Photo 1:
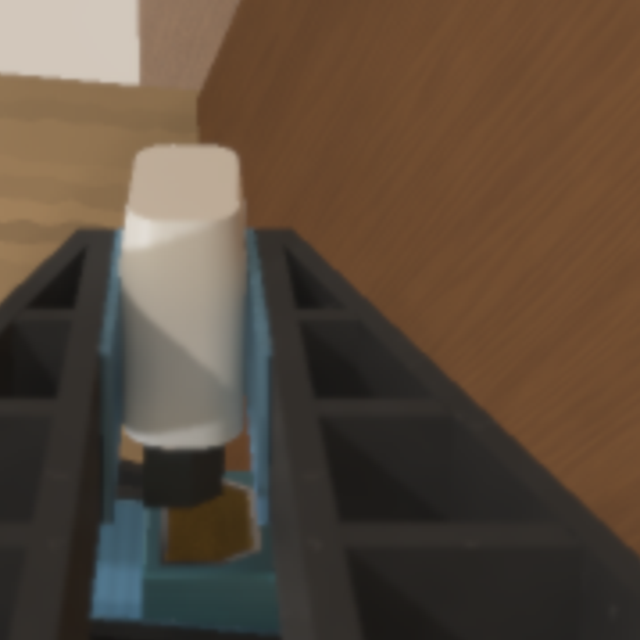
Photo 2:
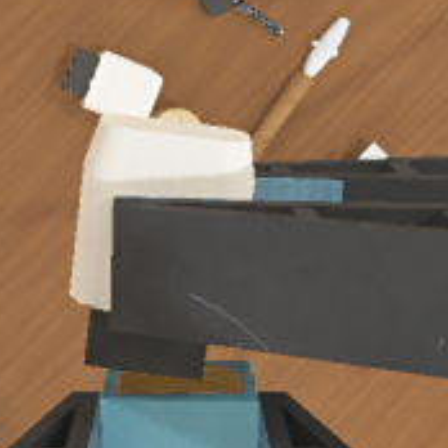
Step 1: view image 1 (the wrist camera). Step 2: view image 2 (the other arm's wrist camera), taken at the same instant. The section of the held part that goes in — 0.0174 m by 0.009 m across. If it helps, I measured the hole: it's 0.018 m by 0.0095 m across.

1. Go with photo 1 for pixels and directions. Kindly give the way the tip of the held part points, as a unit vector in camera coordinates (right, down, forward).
[0.00, 0.97, 0.26]

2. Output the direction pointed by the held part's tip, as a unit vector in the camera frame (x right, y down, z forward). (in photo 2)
[-0.13, 0.96, 0.25]

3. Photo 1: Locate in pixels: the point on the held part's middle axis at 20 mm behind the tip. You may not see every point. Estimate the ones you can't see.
(185, 310)

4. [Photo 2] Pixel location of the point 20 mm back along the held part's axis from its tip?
(161, 234)

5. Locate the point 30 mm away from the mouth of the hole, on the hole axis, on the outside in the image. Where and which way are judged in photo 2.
(179, 188)

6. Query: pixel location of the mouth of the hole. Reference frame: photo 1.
(209, 518)

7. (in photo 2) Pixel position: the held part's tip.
(144, 361)

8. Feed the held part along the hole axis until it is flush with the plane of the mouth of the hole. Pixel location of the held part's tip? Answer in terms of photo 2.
(144, 386)

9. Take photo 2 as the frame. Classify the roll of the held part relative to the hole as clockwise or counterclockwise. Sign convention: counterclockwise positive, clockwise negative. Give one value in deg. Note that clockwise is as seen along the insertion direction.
-2

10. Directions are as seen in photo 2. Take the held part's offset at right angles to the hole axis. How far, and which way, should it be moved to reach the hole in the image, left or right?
5 mm right

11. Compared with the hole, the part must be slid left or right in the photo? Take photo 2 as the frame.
Right

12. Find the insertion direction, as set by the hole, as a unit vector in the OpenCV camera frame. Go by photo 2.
[0.00, 0.97, 0.25]

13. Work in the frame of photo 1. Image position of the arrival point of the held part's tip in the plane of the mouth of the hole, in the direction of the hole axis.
(185, 495)

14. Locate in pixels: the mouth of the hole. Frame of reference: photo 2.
(179, 378)

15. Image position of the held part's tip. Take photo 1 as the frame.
(185, 464)

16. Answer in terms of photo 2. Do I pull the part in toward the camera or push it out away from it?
Push it out away from the camera, 3 mm.

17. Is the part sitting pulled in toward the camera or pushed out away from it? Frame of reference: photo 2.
Pulled in toward the camera, 3 mm.

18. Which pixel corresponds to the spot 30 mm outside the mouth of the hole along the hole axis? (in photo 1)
(210, 265)

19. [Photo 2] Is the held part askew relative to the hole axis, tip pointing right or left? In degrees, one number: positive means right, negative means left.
-8

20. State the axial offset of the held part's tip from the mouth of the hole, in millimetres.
4

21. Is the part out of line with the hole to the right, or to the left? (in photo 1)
left

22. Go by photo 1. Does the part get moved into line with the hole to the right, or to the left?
right
